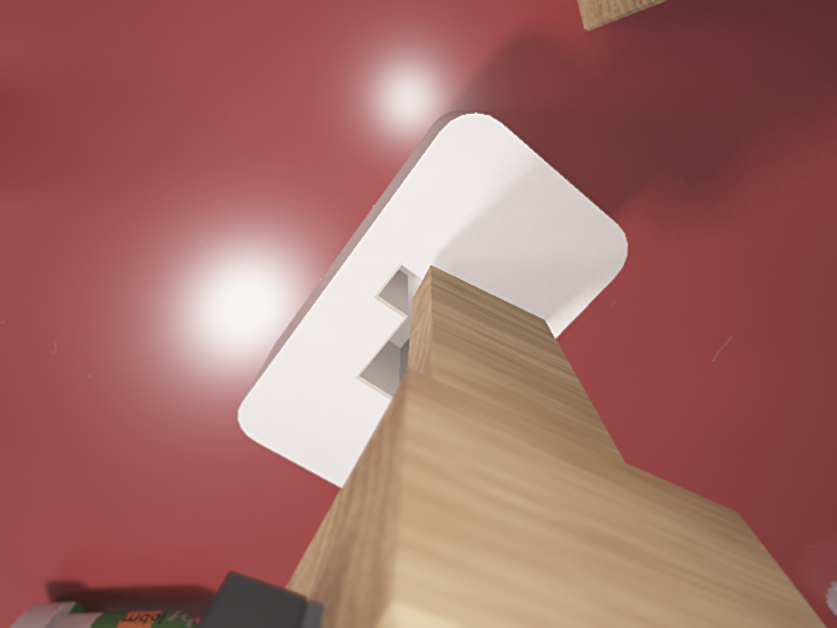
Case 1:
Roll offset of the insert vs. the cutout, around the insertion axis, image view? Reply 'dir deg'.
ccw 11
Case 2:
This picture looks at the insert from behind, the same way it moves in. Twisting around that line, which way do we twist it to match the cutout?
Clockwise.
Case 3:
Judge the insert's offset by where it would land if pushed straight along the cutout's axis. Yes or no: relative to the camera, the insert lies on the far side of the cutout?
No
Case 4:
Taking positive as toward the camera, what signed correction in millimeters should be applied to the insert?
-2.1 mm
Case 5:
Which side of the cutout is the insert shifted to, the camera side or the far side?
The camera side, 2.1 mm.
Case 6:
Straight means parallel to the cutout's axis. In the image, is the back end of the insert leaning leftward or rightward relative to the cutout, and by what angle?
Leftward, 2°
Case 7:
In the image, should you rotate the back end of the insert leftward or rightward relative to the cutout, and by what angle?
Rightward, 2°
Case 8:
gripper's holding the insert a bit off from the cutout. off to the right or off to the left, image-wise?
to the right
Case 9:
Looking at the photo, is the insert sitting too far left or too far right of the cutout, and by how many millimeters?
Too far right, 14.6 mm
